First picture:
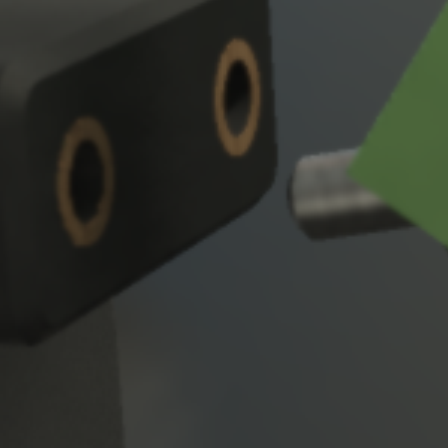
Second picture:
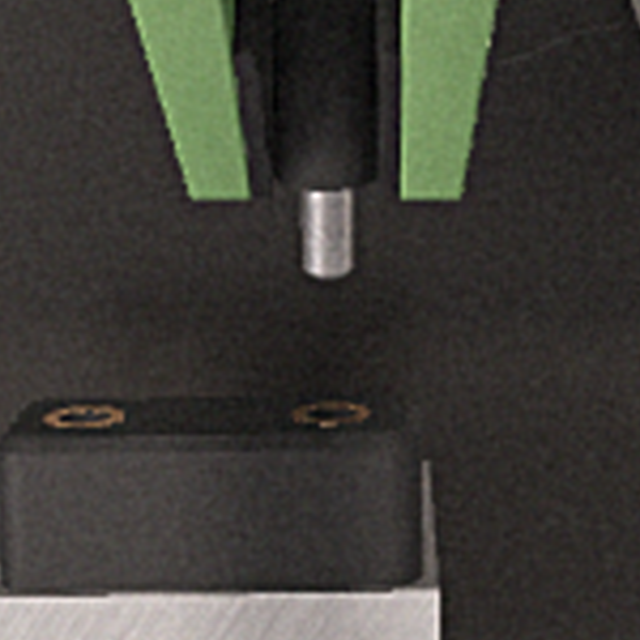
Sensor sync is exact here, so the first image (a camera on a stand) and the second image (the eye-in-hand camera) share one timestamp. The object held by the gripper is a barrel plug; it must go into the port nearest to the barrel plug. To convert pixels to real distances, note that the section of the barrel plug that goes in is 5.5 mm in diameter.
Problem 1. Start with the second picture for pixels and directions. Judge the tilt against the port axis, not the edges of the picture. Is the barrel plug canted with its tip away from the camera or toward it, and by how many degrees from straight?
Tip away from the camera, 9°

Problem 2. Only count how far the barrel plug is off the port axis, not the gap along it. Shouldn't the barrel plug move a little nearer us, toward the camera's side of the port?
Yes

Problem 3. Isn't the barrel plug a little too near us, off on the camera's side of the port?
No
